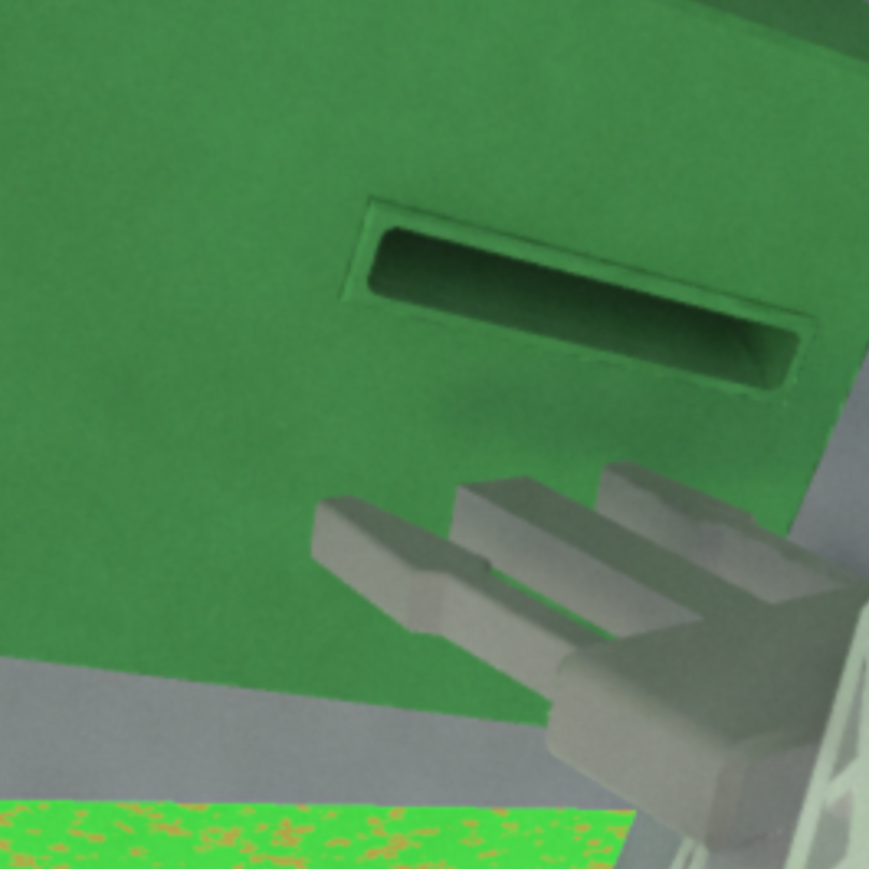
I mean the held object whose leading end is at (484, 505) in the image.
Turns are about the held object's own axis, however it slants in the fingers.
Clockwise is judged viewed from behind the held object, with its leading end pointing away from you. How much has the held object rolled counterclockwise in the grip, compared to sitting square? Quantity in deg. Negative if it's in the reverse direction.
+8
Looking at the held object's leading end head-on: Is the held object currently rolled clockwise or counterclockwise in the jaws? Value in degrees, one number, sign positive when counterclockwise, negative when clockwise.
-8
